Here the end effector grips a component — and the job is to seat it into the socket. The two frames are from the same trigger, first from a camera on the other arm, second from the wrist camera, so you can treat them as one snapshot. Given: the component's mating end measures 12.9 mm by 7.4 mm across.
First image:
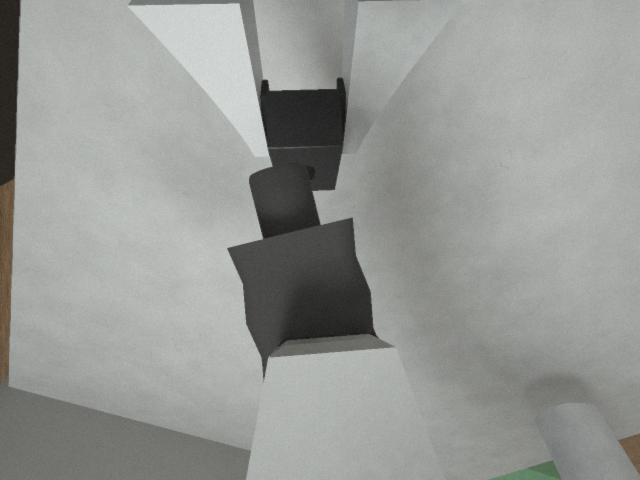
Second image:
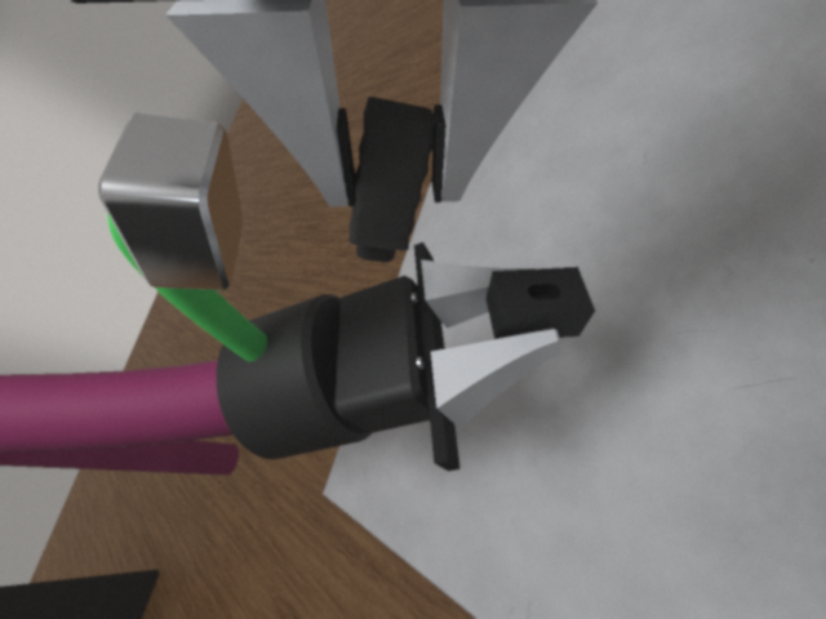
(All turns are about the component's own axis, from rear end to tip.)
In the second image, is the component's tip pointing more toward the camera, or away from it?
Away
